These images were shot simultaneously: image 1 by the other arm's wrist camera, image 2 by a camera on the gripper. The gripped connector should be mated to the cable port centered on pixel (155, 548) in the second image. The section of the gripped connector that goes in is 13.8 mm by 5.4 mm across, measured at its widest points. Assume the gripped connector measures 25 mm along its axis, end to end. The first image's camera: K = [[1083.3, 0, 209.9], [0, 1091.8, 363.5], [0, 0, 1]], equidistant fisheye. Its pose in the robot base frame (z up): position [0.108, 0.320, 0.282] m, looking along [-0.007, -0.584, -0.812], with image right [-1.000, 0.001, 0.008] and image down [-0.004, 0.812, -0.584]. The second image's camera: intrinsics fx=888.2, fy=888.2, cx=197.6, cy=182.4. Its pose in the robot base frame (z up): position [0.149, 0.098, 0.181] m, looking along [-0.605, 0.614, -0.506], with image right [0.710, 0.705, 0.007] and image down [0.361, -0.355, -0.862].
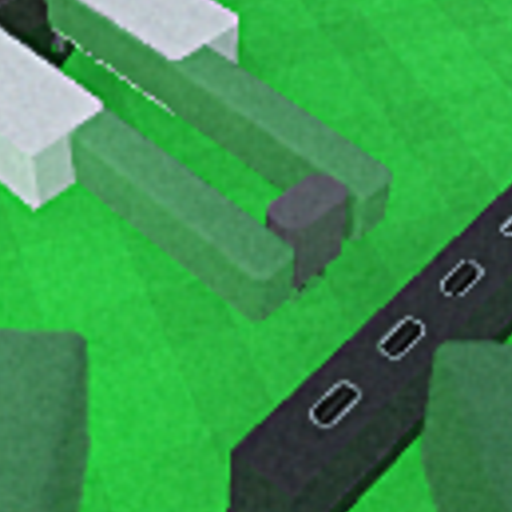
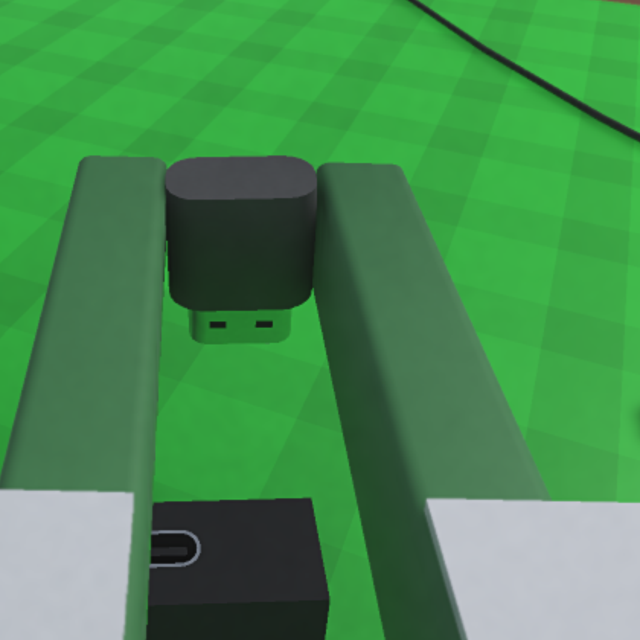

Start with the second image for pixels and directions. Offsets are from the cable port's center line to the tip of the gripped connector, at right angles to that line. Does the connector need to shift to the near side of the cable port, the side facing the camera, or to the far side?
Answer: far

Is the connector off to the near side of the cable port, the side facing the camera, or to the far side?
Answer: near

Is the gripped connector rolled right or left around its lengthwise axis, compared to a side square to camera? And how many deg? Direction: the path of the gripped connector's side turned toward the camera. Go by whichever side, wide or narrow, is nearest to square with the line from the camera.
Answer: Right, 3°

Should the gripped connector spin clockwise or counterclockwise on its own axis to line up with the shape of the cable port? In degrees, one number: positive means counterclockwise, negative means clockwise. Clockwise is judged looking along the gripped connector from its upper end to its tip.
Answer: 2

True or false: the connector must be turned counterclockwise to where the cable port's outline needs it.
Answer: True

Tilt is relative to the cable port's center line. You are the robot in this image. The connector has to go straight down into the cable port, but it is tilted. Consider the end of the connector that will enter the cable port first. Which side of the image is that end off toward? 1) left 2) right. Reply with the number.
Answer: 2

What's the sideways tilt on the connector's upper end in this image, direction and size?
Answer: Left, 2°
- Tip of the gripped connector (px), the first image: [300, 285]
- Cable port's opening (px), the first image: [334, 404]
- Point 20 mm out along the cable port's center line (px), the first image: [343, 358]
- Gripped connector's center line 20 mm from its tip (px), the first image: [306, 218]
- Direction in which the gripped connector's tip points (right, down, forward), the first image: [0.00, 0.62, 0.78]
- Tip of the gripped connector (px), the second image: [239, 331]
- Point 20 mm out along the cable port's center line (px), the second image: [152, 467]
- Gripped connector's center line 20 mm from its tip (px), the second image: [240, 210]
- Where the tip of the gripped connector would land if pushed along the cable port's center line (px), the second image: [230, 580]
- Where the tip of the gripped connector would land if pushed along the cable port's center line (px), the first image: [284, 419]

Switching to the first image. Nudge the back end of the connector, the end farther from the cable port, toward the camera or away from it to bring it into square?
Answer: Toward the camera

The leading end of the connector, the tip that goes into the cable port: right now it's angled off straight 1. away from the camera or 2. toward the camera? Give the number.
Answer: 2
